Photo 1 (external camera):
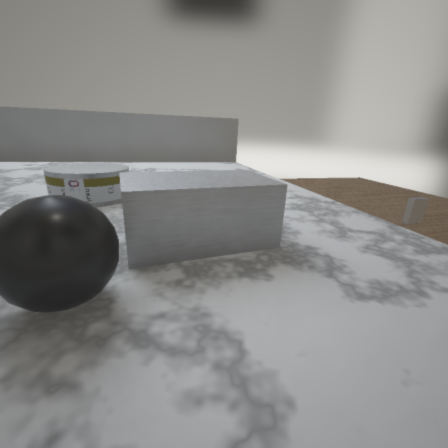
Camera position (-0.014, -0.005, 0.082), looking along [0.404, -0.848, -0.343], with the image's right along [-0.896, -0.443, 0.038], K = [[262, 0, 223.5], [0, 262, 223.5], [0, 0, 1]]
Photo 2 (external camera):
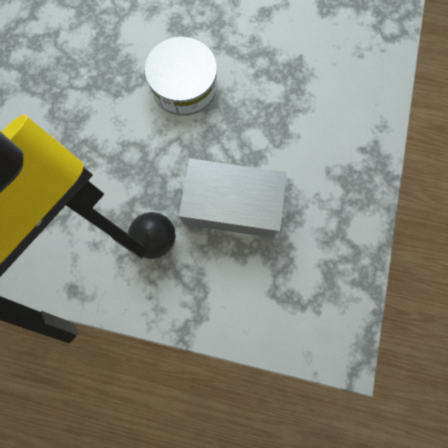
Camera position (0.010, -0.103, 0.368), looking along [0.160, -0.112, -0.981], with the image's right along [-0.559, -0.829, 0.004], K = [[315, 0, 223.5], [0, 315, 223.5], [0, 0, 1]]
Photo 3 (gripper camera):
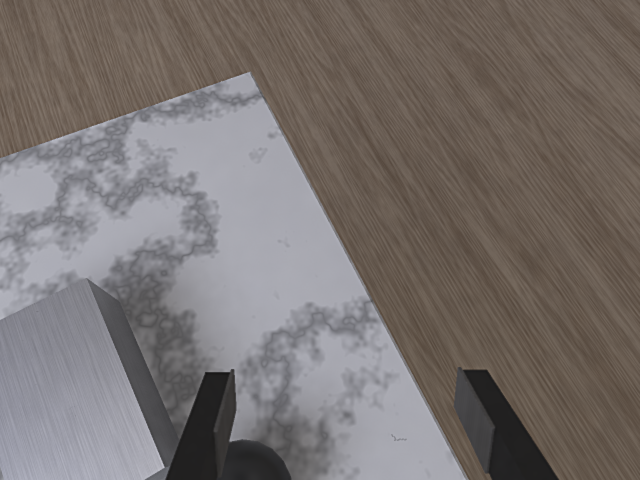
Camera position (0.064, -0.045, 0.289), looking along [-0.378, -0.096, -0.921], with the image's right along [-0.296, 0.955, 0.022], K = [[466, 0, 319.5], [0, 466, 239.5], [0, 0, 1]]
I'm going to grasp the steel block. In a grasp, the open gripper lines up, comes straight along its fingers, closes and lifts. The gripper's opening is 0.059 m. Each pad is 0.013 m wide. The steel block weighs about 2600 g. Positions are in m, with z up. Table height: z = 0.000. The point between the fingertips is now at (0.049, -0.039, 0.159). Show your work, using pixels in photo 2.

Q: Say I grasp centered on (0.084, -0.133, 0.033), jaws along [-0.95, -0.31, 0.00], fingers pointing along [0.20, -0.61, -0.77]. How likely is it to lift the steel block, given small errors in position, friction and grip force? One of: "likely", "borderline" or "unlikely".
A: Open fingertips: (186, 197) and (228, 229)
Their height above the table: 0.033 m
Way in: a finger hits the steel block at (182, 196).
Answer: unlikely
